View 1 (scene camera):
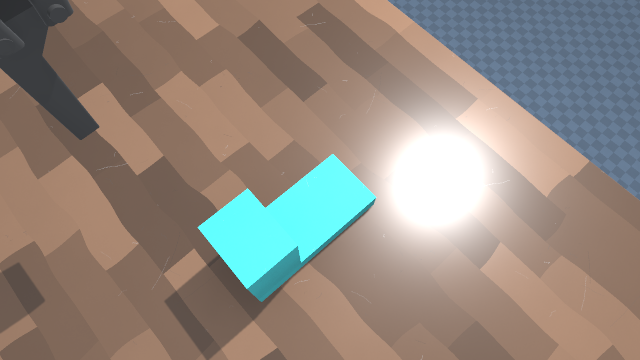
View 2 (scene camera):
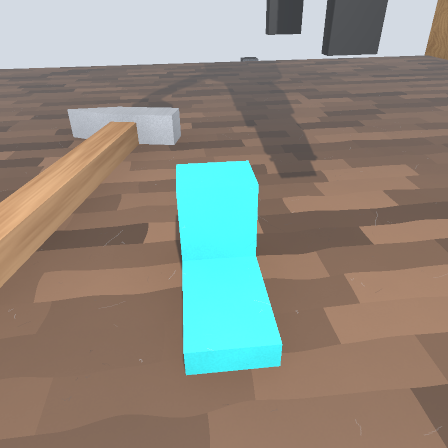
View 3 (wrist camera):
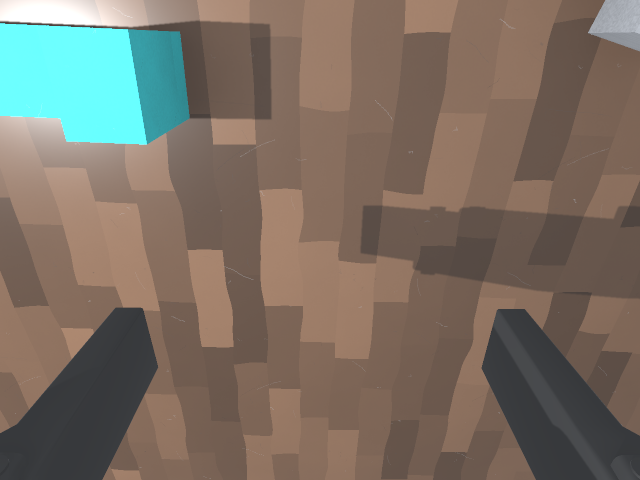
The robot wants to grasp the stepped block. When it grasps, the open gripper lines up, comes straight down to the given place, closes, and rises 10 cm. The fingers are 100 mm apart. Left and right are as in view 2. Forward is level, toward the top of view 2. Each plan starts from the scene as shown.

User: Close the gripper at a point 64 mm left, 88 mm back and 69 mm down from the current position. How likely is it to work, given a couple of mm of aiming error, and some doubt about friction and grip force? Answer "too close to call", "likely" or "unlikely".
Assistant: likely

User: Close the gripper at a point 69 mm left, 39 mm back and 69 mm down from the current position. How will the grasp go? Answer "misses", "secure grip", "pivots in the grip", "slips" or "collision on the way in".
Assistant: collision on the way in

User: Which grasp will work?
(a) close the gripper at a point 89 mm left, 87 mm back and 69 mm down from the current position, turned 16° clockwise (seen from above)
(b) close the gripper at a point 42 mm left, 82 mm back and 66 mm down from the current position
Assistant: (b)

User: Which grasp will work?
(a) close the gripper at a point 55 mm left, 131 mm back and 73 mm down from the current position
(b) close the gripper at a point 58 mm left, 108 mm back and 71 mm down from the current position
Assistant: (b)

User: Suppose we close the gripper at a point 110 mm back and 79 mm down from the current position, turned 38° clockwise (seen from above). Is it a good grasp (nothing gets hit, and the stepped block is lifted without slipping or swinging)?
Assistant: No

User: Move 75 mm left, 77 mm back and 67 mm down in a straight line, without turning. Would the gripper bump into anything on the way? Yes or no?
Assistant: No

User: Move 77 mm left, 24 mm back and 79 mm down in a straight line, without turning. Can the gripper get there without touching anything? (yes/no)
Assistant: no

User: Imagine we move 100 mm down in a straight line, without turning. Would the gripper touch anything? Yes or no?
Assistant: Yes
